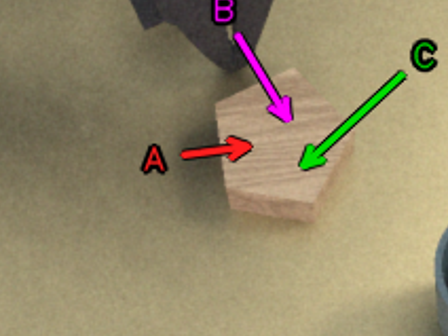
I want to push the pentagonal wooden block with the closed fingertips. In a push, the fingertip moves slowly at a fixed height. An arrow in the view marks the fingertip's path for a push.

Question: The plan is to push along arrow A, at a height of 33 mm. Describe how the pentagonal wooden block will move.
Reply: It slides along with almost no turn.
